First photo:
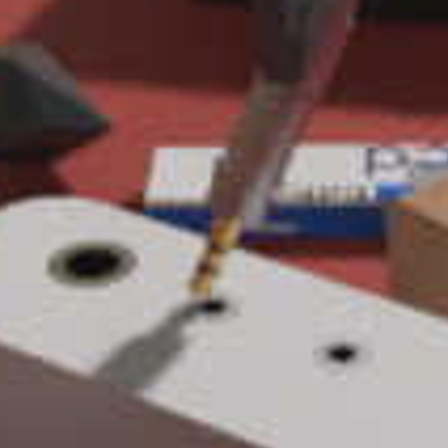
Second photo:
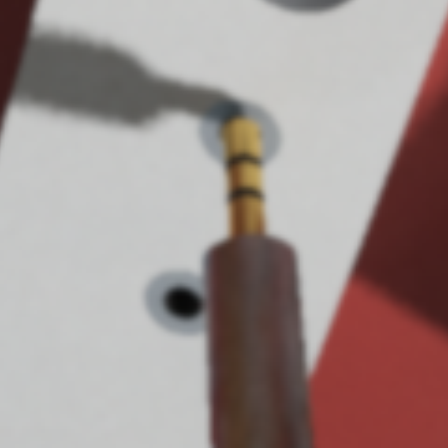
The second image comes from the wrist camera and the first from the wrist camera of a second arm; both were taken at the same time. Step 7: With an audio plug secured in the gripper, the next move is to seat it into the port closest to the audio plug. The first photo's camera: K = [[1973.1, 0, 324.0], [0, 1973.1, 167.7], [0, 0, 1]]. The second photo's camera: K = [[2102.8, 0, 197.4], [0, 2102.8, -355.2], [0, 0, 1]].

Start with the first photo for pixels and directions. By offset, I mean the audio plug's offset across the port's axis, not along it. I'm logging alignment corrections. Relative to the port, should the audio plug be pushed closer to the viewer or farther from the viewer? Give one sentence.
It should be pushed closer to the viewer.

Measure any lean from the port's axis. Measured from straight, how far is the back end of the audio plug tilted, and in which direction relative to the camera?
3°, away from the camera

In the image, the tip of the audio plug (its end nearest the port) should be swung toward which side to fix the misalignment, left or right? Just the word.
right

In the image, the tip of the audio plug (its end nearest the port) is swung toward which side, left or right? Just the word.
left

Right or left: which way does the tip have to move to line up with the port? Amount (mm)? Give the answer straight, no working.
right, 2 mm

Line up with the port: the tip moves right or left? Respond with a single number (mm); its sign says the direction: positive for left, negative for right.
-2

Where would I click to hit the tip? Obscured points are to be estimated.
(197, 293)

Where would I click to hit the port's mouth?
(212, 307)

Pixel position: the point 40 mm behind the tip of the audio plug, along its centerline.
(308, 39)

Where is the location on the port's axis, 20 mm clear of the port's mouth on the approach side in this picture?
(205, 179)

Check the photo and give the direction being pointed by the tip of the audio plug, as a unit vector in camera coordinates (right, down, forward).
[-0.38, 0.84, 0.37]

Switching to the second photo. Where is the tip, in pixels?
(240, 125)

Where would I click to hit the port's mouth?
(240, 134)

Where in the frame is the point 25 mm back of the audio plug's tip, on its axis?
(257, 376)

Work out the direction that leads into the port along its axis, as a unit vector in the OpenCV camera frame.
[0.18, -0.38, 0.91]

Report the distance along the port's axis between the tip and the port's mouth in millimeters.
2 mm

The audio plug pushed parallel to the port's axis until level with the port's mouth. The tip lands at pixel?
(243, 115)

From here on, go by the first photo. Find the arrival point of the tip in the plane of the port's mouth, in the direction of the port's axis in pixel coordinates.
(197, 303)
